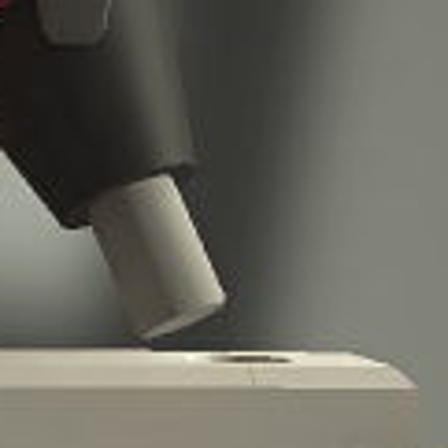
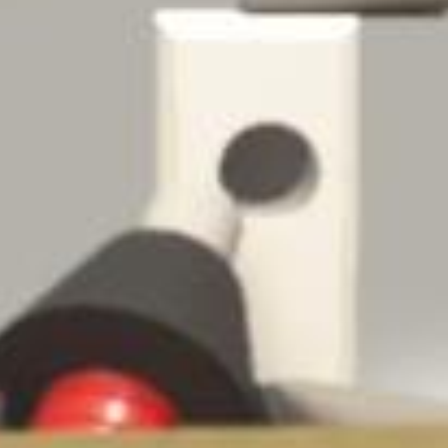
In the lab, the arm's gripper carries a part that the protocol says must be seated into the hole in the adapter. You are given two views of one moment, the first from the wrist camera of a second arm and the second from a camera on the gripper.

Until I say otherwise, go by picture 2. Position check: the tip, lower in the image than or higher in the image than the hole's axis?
lower
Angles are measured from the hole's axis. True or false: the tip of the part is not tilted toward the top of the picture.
False
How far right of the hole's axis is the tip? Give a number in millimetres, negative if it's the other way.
-8.0
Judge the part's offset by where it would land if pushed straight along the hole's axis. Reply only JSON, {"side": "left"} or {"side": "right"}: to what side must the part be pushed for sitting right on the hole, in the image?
{"side": "right"}
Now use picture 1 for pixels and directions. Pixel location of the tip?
[183, 321]
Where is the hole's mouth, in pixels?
[237, 358]
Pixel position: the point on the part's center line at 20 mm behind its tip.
[112, 159]
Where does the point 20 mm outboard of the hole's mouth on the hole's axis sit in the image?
[240, 168]
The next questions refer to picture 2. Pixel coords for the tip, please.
[196, 220]
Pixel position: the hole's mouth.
[269, 172]
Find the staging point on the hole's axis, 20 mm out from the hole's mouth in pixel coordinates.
[283, 198]
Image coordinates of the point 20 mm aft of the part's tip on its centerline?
[153, 325]
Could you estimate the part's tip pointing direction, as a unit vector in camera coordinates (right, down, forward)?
[0.24, -0.60, 0.76]
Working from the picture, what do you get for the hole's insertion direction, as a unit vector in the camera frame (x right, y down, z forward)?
[0.02, -0.26, 0.96]
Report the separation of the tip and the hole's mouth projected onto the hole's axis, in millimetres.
3.5
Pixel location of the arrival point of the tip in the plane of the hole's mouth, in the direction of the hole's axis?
[195, 215]
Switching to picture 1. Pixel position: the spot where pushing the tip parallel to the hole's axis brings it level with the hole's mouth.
[182, 352]
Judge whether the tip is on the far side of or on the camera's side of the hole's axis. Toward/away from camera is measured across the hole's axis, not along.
far side
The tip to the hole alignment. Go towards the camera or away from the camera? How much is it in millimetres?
7.2 mm towards
